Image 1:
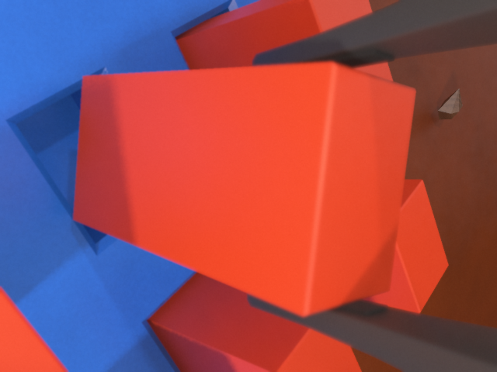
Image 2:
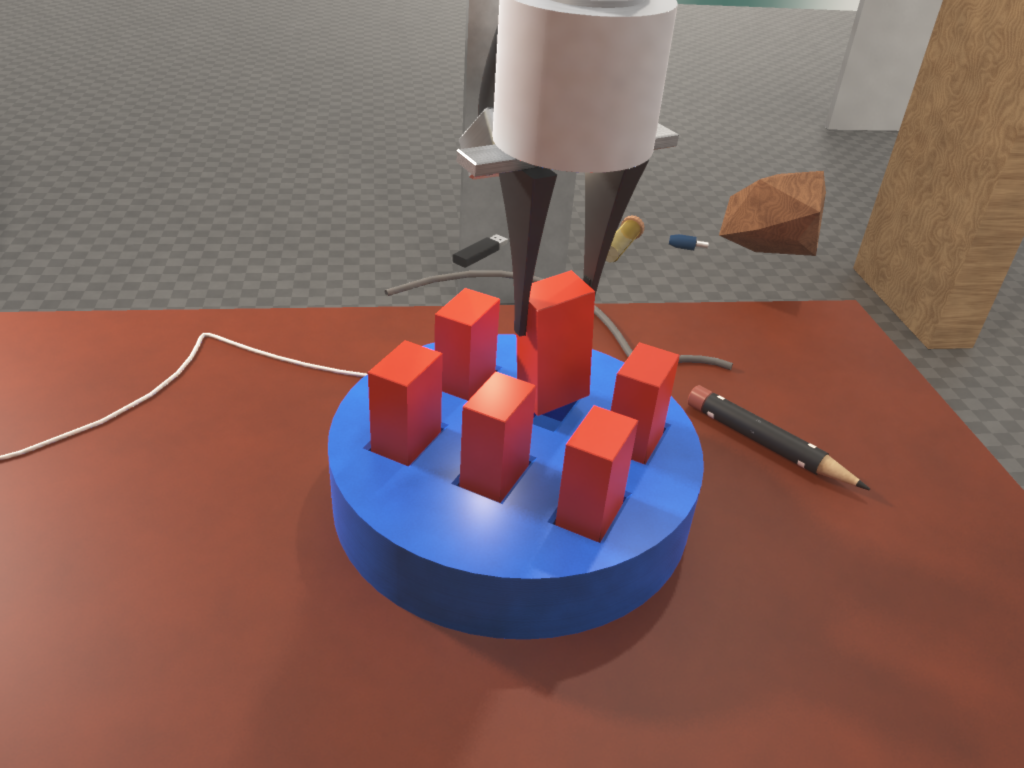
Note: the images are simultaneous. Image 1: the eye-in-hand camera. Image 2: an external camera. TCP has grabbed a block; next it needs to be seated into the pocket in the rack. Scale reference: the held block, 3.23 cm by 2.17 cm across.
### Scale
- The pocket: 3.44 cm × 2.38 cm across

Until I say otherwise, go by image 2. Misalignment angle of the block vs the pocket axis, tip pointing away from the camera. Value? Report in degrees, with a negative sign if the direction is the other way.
5.2

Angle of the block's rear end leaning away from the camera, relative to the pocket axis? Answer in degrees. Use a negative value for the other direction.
-5.2

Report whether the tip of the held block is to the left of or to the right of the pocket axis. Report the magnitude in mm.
right, 2.7 mm

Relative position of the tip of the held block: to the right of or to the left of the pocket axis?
right

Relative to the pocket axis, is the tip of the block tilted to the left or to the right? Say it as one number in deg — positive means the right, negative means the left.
4.2

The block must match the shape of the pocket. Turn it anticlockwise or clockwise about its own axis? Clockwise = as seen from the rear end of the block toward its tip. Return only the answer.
anticlockwise

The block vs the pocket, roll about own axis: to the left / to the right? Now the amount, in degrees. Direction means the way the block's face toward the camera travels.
left, 34.4°
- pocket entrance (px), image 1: (101, 161)
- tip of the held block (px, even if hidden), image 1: (120, 151)
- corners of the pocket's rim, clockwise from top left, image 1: (18, 123), (102, 77), (166, 191), (99, 244)
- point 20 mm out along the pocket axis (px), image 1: (142, 160)
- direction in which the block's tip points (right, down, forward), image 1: [-0.70, -0.14, 0.70]
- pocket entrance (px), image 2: (547, 405)
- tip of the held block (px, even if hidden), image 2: (553, 394)
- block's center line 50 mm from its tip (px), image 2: (554, 319)
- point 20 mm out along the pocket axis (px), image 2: (550, 375)
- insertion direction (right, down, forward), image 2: [-0.06, 0.81, 0.59]
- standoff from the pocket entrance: 7.3 mm
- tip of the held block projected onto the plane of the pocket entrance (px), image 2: (552, 405)
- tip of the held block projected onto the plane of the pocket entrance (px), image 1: (106, 152)
